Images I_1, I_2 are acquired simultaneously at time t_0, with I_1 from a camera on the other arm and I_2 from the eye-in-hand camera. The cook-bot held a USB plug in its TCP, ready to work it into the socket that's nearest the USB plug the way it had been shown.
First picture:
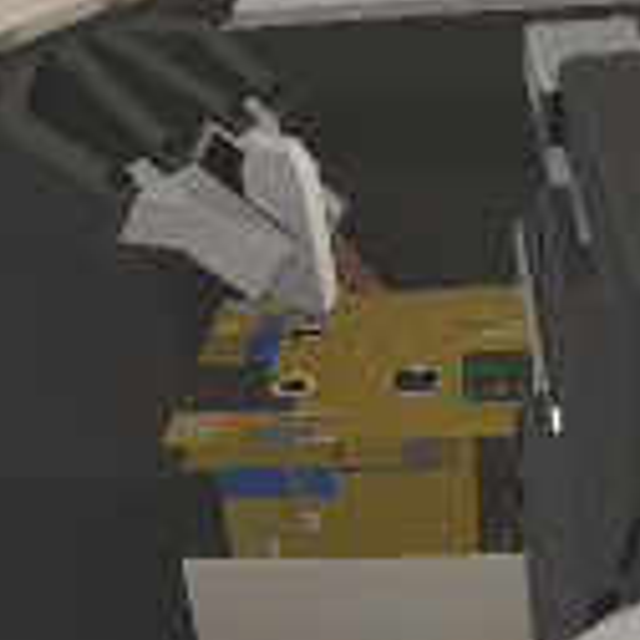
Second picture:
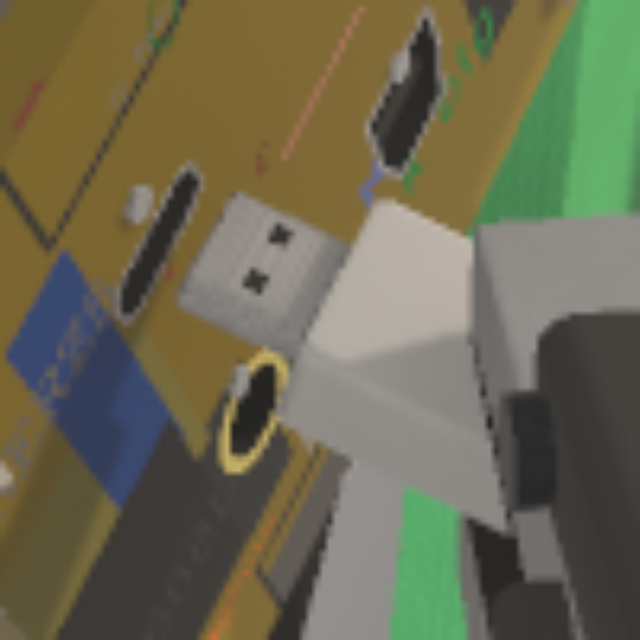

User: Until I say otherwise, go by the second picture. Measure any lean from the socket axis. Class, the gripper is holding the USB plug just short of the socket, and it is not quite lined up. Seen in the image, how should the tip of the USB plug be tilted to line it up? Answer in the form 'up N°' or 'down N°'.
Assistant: down 7°
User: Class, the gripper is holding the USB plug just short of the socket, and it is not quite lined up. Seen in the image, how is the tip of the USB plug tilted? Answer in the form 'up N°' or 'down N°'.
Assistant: up 7°
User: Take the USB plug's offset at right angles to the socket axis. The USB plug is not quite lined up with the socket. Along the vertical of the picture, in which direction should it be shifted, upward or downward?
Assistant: Downward
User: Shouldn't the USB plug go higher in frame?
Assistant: No
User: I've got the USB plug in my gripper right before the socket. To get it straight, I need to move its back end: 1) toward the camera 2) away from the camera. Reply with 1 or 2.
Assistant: 1
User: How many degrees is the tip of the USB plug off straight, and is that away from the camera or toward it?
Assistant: 19°, toward the camera
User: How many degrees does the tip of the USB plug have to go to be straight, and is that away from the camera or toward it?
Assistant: 19°, away from the camera
